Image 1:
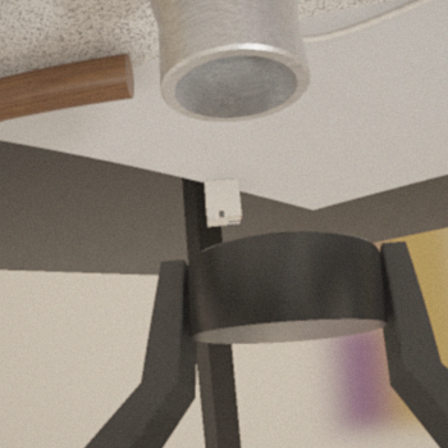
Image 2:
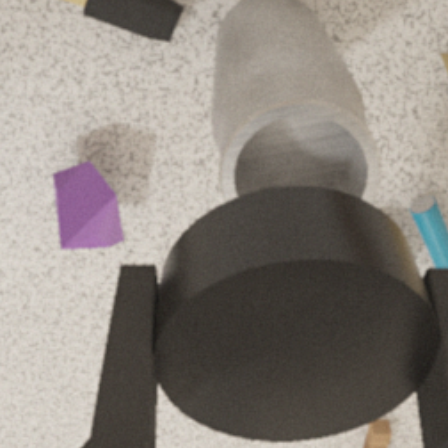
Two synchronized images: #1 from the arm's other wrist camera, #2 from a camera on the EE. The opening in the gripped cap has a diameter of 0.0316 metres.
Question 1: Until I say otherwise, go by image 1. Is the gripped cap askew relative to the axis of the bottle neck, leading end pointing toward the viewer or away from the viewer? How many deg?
away, 7°
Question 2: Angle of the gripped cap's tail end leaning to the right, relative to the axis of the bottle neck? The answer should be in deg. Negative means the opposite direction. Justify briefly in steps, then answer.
Leading end at (284, 262)
10 mm back along its center line: (287, 316)
If it were straight, that would be at (289, 316)
The difference has a component of 1.9 px to the left
At about 5.56 px/mm, that's 1.9 / 5.56 = 0.3 mm
Its tail end leans asin(0.3 / 10) = 2° that way, so its leading end points to the right
Final answer: -2
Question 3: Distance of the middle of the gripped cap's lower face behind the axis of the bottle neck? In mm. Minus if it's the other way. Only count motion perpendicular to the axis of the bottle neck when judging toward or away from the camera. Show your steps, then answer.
Image 1: leading end at (284, 262), bottle neck at (236, 90)
Image 2: leading end at (289, 290), bottle neck at (301, 177)
Let g be the gap along the axis, d the offset away from image 1's camera, and s the offset to the right in image 1
s ≈ 5.3 mm
In image 1 it looks 31.2 mm out along the axis: 0.86 g + 0.5 d - 0.02 s = 31.2
In image 2 it looks 14.5 mm out along the axis: 0.47 g - 0.84 d - 0.28 s = 14.5
Solving: g = 35.8 mm, d = 1.0 mm
Final answer: 1.0
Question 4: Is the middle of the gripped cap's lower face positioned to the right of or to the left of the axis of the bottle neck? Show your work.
Leading end at (284, 262), bottle neck at (236, 90)
Gap along the axis ≈ 35.7 mm
Pushed straight on, it lands at (262, 89)
Its miss has a component of 25.9 px to the right
Scale that way ≈ 4.93 px/mm
Offset = 25.9 / 4.93 = 5.3 mm
Final answer: right
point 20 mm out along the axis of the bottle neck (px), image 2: (313, 236)
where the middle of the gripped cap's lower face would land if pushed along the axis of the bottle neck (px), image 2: (273, 171)
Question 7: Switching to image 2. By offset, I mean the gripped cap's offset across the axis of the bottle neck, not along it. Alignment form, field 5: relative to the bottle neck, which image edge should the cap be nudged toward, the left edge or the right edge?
Right edge
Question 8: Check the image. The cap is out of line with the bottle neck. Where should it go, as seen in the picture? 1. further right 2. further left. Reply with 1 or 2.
1
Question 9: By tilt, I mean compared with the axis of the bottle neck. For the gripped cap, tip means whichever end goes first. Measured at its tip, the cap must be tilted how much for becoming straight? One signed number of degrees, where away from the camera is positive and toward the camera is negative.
+7°
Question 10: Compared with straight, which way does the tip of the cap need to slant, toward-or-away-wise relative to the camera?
Away from the camera
